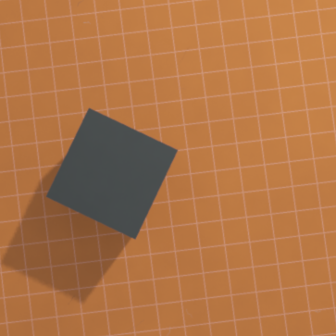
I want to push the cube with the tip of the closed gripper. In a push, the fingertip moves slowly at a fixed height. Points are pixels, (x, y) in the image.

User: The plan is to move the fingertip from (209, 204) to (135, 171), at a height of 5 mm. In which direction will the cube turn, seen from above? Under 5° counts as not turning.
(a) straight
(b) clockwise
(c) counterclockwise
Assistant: c
